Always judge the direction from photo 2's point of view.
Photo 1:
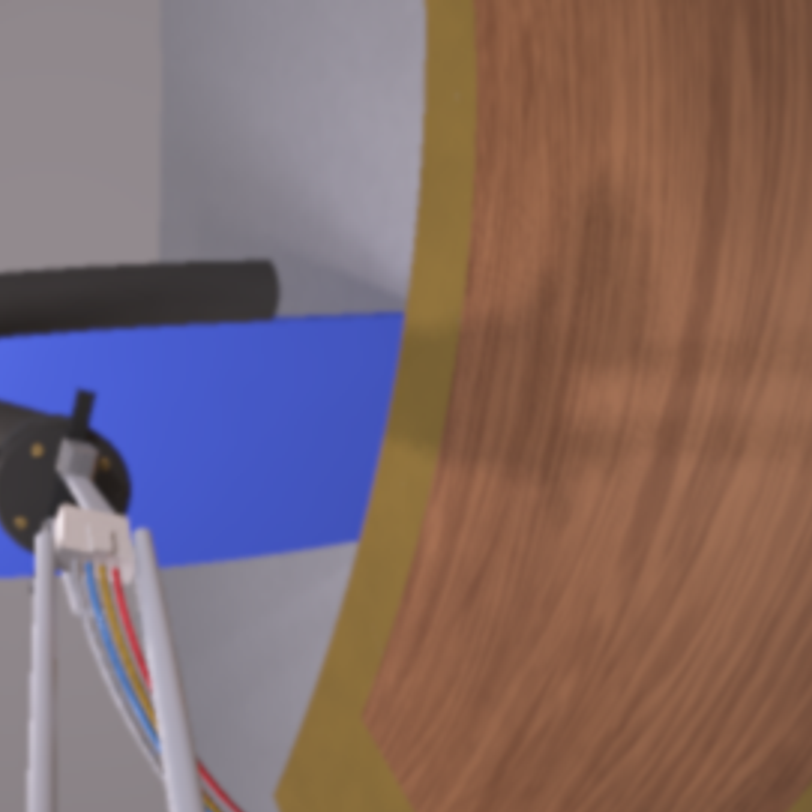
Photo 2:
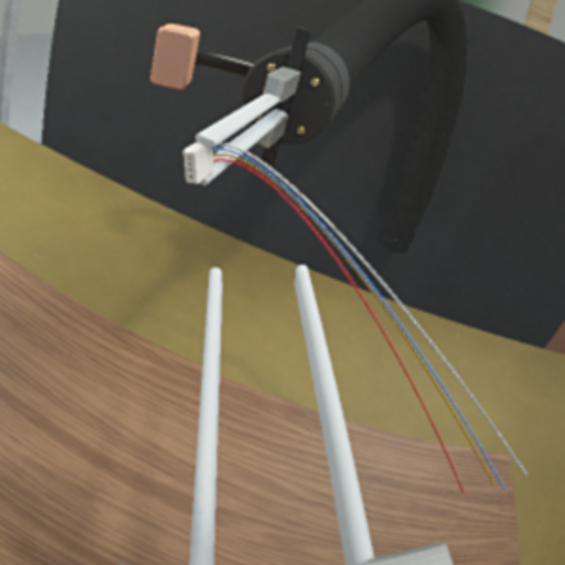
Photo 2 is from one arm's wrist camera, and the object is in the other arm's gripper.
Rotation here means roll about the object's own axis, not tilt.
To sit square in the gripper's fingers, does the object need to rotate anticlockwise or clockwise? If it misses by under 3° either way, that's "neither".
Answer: clockwise

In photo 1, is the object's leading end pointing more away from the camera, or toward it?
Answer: away

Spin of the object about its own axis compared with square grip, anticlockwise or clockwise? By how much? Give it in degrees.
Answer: anticlockwise, 17°
